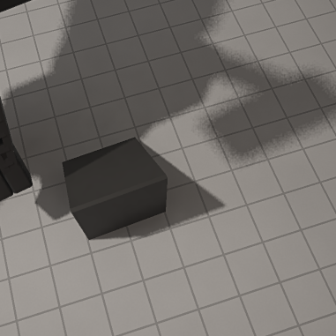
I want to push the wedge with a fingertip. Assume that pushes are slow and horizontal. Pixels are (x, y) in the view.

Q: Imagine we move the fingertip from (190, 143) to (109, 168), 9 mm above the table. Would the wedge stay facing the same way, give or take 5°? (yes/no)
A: no
